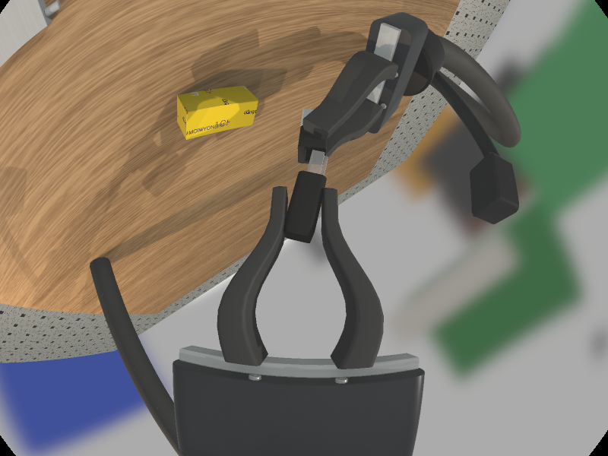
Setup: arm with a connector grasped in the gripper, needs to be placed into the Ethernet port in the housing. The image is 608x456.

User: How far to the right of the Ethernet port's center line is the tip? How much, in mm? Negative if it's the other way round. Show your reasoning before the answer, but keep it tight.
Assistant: Tip at x=318, y=156, Ethernet port at x=311, y=156
Gap along the axis ≈ 2.1 mm
Pushed straight in, it lands at x=318, y=153
Its miss has a component of 6.7 px to the right
Scale that way ≈ 1.78 px/mm
Offset = 6.7 / 1.78 = 3.8 mm
Answer: 3.8
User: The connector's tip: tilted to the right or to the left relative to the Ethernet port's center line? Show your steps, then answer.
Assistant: Tip at x=318, y=156
30 mm back along its center line: x=305, y=205
If it were straight, that would be at x=314, y=205
The difference has a component of 8.7 px to the left
At about 2.02 px/mm, that's 8.7 / 2.02 = 4.3 mm
Its rear end leans asin(4.3 / 30) = 8° that way, so its tip points to the right
Answer: right
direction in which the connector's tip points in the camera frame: [0.24, -0.93, 0.30]
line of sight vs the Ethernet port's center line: 53°
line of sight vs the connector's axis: 55°
